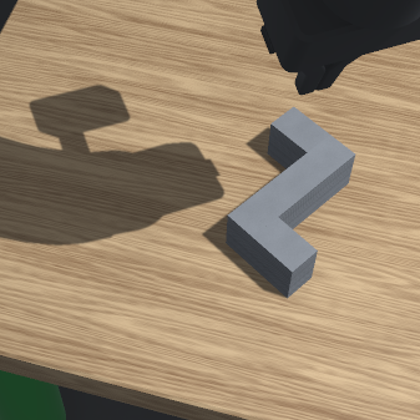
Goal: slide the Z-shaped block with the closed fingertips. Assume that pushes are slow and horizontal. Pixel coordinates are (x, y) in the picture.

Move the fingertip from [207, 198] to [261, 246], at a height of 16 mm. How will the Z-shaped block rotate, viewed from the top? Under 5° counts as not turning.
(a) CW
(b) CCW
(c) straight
b
